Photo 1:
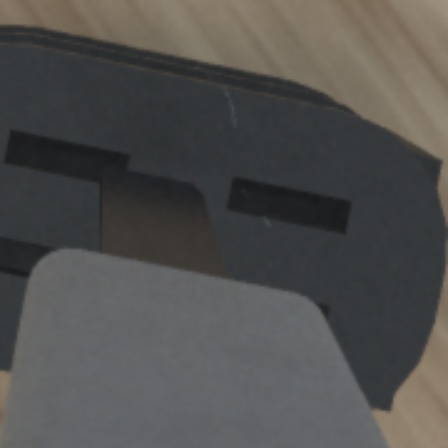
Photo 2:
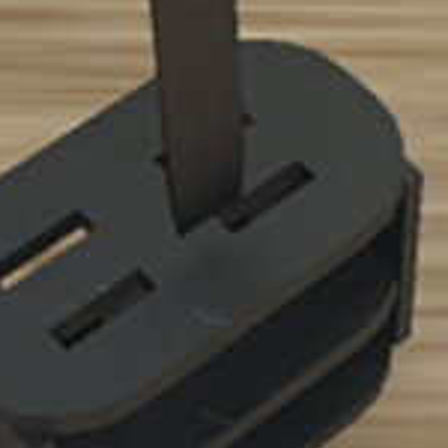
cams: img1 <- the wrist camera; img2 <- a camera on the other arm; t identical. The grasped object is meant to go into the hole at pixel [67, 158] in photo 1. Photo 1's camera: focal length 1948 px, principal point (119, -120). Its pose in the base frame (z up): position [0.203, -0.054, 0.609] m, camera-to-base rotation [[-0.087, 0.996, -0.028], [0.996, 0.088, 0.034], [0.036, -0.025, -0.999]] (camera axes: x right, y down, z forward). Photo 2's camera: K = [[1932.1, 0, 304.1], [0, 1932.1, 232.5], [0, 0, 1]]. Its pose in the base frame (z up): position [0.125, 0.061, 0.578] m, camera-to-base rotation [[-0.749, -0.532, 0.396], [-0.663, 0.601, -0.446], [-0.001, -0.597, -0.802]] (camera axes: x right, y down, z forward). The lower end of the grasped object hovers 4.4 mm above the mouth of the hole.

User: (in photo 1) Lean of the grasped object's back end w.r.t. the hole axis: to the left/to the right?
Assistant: left
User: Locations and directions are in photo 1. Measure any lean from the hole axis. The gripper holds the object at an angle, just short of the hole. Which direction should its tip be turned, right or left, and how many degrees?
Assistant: Left, 2 degrees
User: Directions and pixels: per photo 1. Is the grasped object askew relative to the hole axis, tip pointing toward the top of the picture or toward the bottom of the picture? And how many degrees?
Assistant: up, 2°
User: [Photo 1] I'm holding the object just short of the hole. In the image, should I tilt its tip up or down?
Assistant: Down
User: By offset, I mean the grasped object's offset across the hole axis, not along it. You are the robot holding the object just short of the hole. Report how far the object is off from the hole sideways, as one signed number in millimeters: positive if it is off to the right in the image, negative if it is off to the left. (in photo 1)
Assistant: +9 mm
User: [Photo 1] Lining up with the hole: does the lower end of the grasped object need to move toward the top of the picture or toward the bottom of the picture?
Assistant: up
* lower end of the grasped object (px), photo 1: (149, 176)
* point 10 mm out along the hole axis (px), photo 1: (67, 169)
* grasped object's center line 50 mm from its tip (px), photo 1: (163, 265)
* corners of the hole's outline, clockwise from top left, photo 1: (10, 129), (130, 154), (123, 188), (3, 163)
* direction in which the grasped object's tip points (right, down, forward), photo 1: [-0.01, -0.01, 1.00]
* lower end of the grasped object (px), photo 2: (210, 216)
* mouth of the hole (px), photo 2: (266, 196)
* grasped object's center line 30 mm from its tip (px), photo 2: (197, 47)
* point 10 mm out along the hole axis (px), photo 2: (264, 146)
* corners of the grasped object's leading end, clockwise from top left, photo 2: (177, 236), (239, 194), (242, 196), (180, 238)
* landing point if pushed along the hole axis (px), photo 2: (211, 237)
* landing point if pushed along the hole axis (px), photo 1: (147, 172)
